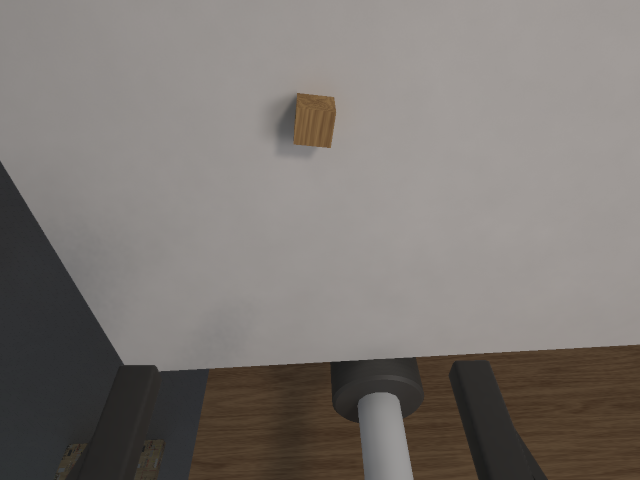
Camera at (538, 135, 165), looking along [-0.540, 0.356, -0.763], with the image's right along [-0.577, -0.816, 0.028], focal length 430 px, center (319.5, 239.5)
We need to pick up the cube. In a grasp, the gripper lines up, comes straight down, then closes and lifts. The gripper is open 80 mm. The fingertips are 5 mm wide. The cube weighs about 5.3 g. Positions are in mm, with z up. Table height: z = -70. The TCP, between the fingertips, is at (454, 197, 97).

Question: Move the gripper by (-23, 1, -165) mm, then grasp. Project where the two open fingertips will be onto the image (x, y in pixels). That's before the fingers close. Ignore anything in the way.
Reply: (260, 146) and (393, 146)

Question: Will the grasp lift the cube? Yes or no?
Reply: No

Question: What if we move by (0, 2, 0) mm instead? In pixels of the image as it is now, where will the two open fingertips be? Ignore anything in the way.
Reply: (156, 374) and (445, 369)

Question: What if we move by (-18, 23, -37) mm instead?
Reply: (180, 327) and (389, 325)
